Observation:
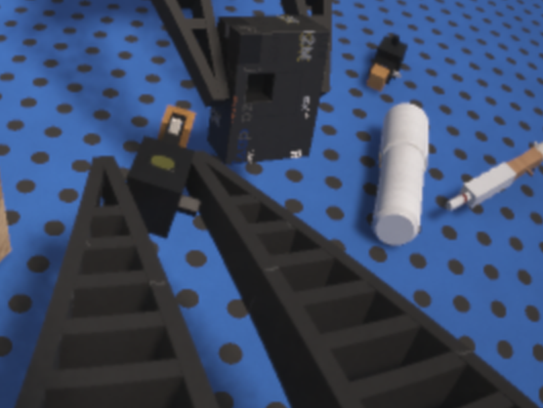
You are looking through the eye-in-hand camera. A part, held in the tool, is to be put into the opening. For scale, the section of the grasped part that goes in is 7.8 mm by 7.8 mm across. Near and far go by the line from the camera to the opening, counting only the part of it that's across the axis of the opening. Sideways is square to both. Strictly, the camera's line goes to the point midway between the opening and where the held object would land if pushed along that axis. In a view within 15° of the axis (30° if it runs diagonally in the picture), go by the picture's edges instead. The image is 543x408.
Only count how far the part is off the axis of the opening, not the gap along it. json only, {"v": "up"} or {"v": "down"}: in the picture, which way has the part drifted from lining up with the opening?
{"v": "down"}

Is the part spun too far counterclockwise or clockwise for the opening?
Clockwise

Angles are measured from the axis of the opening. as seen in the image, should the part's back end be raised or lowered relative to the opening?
it should be raised.

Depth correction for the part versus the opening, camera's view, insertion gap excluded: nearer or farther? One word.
farther

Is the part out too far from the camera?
No

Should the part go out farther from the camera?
Yes

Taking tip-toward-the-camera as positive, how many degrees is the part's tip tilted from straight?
-15 degrees

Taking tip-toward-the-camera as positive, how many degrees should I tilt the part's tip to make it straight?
15 degrees
